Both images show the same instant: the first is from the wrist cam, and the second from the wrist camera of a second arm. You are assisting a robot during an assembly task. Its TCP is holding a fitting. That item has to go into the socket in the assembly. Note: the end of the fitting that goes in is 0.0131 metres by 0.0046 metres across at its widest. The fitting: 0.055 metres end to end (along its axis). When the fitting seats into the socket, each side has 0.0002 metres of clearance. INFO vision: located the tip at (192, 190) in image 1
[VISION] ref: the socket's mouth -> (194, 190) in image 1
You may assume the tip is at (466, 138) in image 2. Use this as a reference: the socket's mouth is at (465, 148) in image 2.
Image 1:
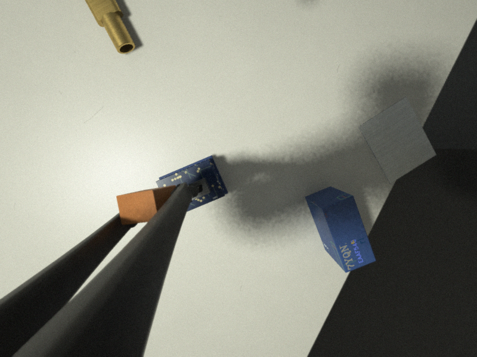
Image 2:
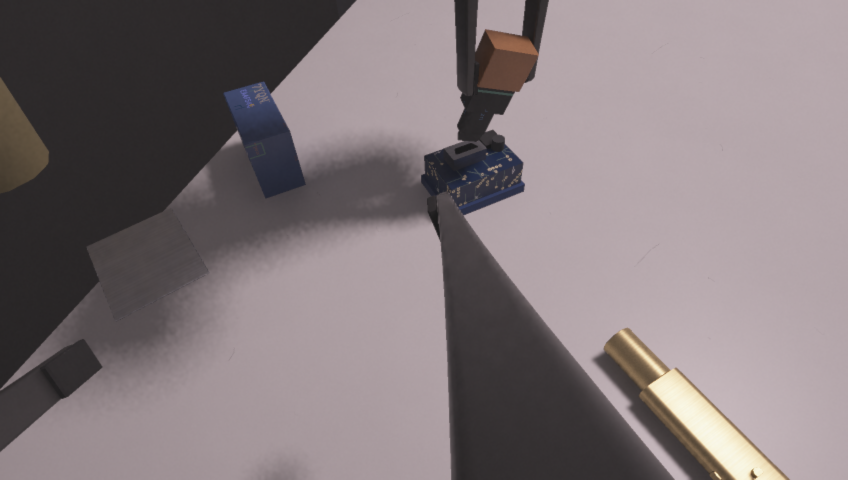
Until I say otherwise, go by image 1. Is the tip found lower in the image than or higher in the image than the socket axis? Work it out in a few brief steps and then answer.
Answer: Tip at (192, 190), socket at (194, 190)
Gap along the axis ≈ 7.5 mm
Pushed straight in, it lands at (194, 188)
Its miss has a component of 2.1 px toward the top of the picture
Scale that way ≈ 1.33 px/mm
Offset = 2.1 / 1.33 = 1.6 mm
Answer: Higher
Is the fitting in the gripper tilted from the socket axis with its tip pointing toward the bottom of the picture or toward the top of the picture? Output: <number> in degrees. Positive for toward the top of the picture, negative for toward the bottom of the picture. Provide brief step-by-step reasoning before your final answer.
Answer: Tip at (192, 190)
50 mm back along its center line: (144, 205)
If it were straight, that would be at (176, 210)
The difference has a component of 3.4 px toward the top of the picture
At about 1.95 px/mm, that's 3.4 / 1.95 = 1.7 mm
Its rear end leans asin(1.7 / 50) = 2° that way, so its tip points toward the bottom of the picture
Answer: -2
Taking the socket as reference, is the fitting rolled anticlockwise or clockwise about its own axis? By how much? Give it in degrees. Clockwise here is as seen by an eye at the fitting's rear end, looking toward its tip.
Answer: Clockwise, 12°
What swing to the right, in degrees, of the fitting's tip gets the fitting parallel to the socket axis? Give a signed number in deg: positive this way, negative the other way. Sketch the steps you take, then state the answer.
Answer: Tip at (192, 190)
50 mm back along its center line: (144, 205)
If it were straight, that would be at (176, 210)
The difference has a component of 33.7 px to the left
At about 2.02 px/mm, that's 33.7 / 2.02 = 16.7 mm
Its rear end leans asin(16.7 / 50) = 20° that way, so its tip points to the right
Answer: -20
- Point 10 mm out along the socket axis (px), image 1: (192, 193)
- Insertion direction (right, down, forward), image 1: [-0.03, -0.14, 0.99]
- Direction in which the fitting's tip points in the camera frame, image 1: [0.30, -0.10, 0.95]
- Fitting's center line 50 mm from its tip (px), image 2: (507, 52)
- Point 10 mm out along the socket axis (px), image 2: (465, 132)
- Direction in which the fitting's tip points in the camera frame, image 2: [-0.30, 0.61, 0.73]
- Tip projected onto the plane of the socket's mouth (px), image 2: (466, 150)
